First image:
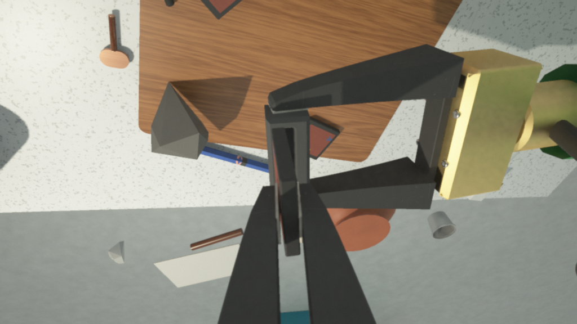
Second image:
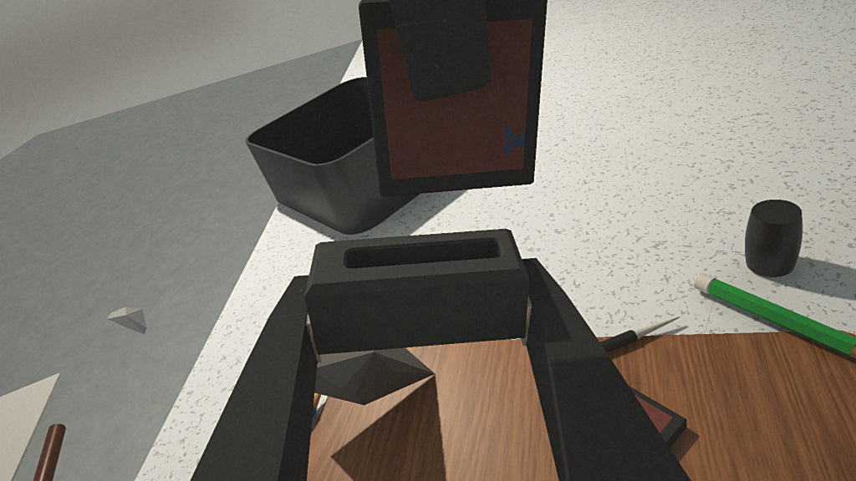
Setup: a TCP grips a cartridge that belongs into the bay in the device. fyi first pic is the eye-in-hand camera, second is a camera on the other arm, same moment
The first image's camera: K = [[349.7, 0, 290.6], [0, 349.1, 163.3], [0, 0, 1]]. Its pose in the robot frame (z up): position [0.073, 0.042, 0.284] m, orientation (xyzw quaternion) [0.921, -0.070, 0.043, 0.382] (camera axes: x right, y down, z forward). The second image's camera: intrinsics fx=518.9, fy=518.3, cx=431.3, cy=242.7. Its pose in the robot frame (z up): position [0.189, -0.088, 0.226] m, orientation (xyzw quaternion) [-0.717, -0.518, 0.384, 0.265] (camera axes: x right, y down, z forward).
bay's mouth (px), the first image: (288, 161)
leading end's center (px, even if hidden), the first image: (280, 162)
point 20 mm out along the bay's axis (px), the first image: (292, 182)
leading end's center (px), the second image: (456, 185)
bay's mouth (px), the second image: (423, 252)
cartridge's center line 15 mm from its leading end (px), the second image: (455, 130)
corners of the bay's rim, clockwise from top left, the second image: (347, 249), (497, 238), (503, 255), (345, 267)
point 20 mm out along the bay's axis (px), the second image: (419, 185)
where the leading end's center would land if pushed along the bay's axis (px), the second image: (457, 238)
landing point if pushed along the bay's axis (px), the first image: (278, 147)

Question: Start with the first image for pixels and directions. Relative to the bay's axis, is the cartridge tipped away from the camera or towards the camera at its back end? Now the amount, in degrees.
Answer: 0°

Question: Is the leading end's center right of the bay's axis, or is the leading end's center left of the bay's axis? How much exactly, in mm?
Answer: 4.2 mm left

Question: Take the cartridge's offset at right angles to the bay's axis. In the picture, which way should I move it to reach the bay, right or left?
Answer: right

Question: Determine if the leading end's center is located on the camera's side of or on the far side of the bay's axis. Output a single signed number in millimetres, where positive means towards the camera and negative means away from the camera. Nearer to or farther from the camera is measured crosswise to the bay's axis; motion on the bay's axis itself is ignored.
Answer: 10.1

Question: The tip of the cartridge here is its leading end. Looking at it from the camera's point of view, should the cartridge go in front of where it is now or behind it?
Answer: behind

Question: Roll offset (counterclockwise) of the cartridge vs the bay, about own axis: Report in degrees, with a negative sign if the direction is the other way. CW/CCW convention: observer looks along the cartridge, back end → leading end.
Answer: 1

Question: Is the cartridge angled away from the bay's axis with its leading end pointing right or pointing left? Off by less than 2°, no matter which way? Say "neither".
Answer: neither
